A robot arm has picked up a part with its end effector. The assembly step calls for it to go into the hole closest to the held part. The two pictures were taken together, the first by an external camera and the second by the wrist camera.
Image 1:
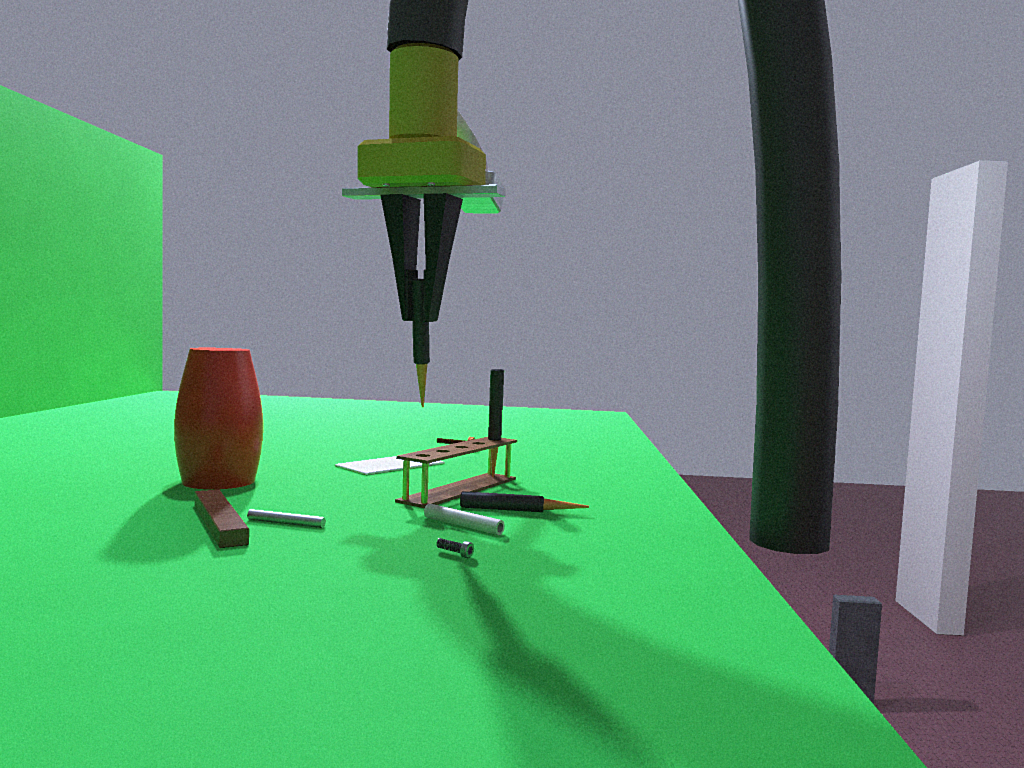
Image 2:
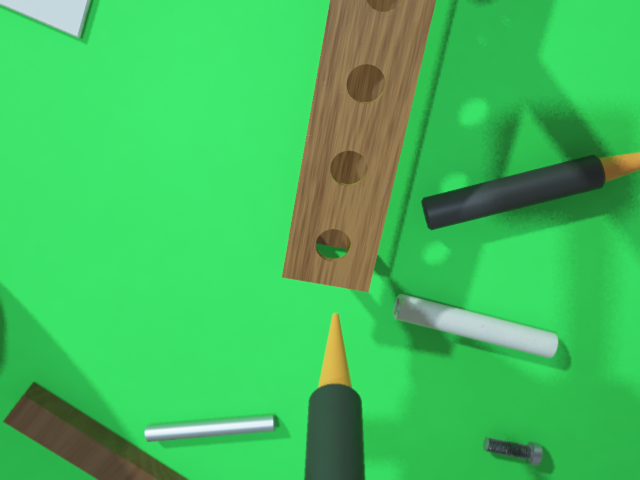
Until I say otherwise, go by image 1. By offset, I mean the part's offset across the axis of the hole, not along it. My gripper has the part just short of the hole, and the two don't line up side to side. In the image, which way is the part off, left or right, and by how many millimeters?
Left, 1 mm
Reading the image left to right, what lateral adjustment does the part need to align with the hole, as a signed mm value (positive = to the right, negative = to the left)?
+1 mm
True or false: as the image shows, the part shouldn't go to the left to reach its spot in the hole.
True
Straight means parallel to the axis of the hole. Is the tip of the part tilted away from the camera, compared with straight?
Yes
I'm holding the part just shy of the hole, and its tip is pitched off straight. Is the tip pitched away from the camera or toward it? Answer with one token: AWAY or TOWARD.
AWAY
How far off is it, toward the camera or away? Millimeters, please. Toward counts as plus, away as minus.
+5 mm
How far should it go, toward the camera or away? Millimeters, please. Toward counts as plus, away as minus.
-5 mm
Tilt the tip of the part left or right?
Left
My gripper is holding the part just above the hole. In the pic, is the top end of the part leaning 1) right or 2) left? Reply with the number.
2
